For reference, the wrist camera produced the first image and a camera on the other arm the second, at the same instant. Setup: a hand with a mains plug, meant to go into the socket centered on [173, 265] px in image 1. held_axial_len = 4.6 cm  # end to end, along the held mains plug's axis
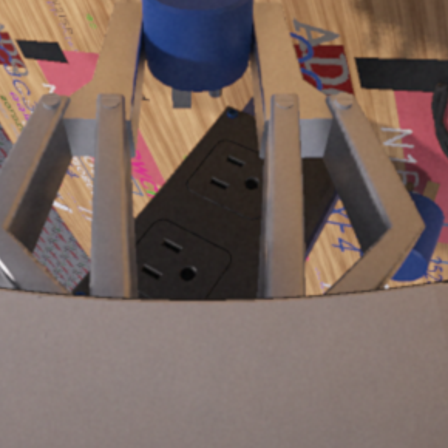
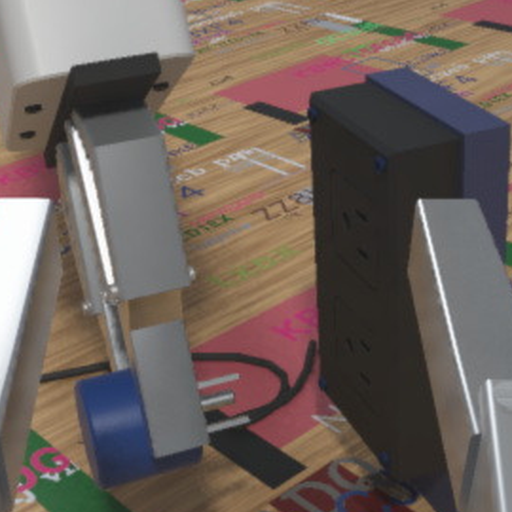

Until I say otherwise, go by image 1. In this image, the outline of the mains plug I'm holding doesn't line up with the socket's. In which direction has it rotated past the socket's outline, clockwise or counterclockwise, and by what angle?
Counterclockwise, 32.1°.
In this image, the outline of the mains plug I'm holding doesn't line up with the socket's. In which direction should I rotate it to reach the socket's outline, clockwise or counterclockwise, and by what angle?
Clockwise, 32.1°.
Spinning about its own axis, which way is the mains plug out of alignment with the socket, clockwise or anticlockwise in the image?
It's out anticlockwise.
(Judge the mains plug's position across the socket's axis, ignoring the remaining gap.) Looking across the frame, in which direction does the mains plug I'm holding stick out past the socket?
To the right.
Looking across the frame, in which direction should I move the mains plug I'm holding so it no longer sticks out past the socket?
To the left.
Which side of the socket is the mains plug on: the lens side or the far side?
the far side
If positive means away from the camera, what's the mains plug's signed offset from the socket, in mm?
+39.2 mm
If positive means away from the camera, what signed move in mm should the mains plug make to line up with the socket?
-39.2 mm
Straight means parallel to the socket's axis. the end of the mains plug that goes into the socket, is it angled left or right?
left
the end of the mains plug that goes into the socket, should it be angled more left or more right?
right
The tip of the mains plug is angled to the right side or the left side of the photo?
It is angled to the left side.
